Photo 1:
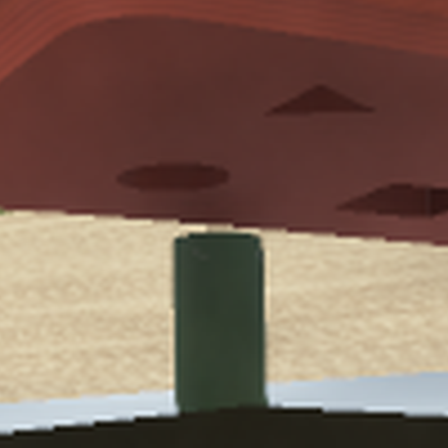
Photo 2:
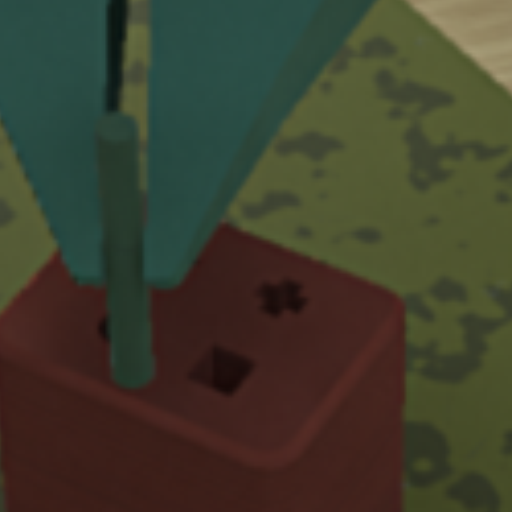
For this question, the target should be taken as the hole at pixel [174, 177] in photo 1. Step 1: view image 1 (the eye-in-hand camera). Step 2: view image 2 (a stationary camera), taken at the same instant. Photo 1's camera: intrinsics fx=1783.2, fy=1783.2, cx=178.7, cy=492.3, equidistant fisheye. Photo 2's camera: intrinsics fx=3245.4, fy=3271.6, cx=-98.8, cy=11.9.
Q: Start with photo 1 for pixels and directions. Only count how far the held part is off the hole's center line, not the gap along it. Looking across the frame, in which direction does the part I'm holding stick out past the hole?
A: To the right.
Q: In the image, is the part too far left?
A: No
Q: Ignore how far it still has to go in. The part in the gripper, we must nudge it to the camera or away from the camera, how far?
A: To the camera, 9.8 mm.
